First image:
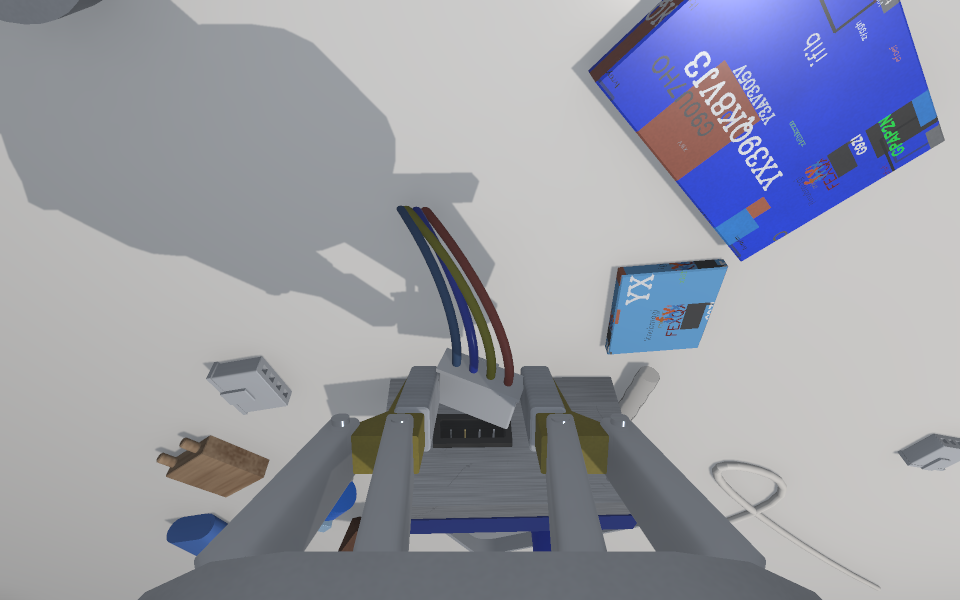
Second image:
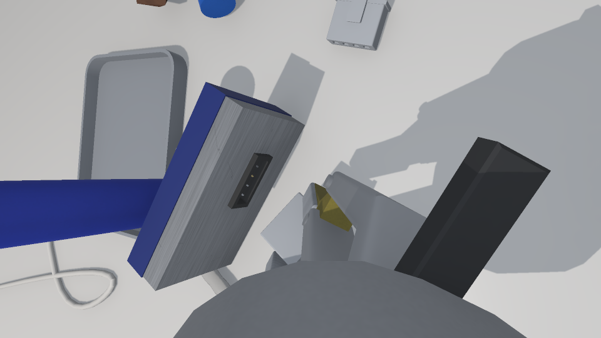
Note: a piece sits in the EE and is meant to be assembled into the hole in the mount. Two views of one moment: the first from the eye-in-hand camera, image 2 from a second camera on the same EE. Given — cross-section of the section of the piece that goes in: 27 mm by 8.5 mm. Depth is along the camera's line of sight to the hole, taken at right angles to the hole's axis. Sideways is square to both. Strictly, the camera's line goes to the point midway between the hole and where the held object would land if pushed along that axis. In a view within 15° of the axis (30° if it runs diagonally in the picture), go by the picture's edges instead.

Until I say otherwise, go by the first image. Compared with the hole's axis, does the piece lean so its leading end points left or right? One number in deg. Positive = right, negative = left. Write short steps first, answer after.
Leading end at (475, 406)
20 mm back along its center line: (481, 377)
If it were straight, that would be at (477, 371)
The difference has a component of 4.4 px right
At about 3.02 px/mm, that's 4.4 / 3.02 = 1.5 mm
Its back end leans asin(1.5 / 20) = 4° that way, so its leading end points left
=> -4
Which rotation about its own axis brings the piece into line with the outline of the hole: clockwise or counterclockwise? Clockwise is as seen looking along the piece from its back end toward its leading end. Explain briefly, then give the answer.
Across its leading end, its midline runs from (441, 392) to (510, 419)
Matched to the hole, that would run from (438, 405) to (512, 407)
So it's rolled about 22° clockwise
=> counterclockwise
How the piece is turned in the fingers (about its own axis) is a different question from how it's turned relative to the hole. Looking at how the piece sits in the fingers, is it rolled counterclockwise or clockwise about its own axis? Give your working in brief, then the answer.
Across its leading end, its midline runs from (441, 392) to (510, 419)
Square in the fingers, that would run from (438, 404) to (512, 407)
So it's rolled about 20° clockwise
=> clockwise
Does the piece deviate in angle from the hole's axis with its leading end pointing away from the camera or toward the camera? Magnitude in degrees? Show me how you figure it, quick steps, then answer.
If it were straight, the piece would be seen about 34° from end-on
It's seen about 28° from end-on
Its back end leans 34 - 28 = 6° toward the camera, so its leading end points away from the camera
=> 6° away
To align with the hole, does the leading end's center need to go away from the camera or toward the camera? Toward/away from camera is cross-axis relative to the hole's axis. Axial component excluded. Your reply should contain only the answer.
away
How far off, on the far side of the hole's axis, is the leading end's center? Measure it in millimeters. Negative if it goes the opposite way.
-7.7
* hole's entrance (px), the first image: (472, 428)
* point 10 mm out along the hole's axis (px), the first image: (473, 414)
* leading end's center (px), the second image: (282, 214)
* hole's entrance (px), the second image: (252, 182)
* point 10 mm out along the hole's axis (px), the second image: (265, 193)
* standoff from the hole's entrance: 27.7 mm
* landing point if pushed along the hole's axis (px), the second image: (243, 183)
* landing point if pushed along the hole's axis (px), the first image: (474, 445)
